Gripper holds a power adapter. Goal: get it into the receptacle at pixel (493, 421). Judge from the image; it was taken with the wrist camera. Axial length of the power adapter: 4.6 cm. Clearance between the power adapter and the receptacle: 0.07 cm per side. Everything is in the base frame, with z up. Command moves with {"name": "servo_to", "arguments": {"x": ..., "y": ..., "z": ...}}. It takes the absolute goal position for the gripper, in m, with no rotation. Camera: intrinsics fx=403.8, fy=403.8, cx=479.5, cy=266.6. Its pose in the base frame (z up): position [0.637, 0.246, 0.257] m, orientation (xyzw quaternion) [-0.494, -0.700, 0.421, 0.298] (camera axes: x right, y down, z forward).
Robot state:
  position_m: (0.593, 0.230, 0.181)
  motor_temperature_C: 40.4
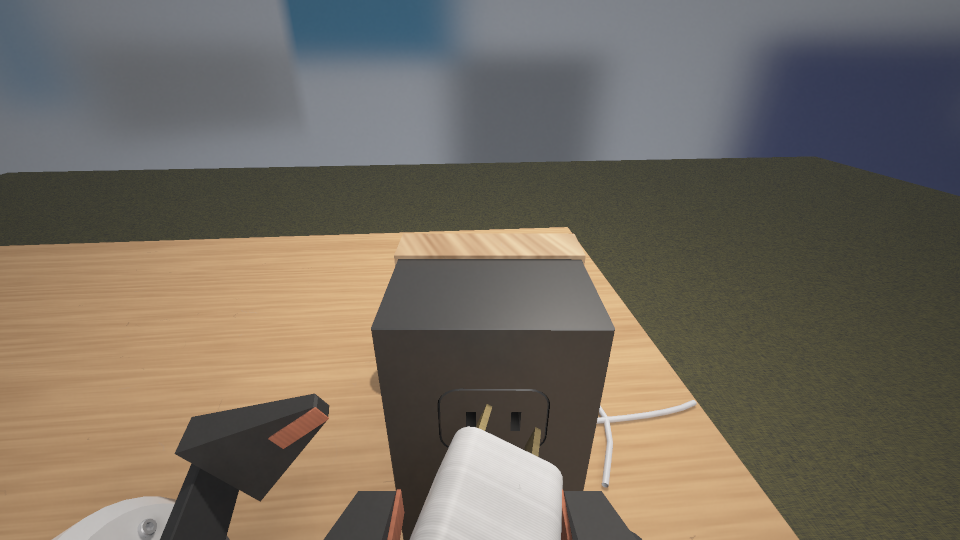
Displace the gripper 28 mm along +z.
{"name": "servo_to", "arguments": {"x": 0.593, "y": 0.230, "z": 0.209}}
